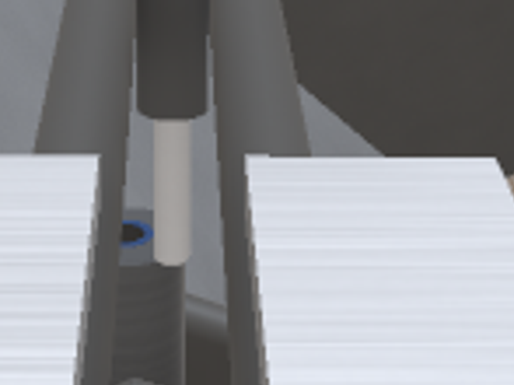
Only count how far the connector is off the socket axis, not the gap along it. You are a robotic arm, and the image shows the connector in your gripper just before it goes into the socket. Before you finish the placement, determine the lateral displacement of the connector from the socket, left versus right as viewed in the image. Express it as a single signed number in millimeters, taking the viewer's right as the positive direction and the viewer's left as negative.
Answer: +5.2 mm
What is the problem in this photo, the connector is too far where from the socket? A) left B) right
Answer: B
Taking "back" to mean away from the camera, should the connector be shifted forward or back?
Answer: back
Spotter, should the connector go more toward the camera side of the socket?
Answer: No
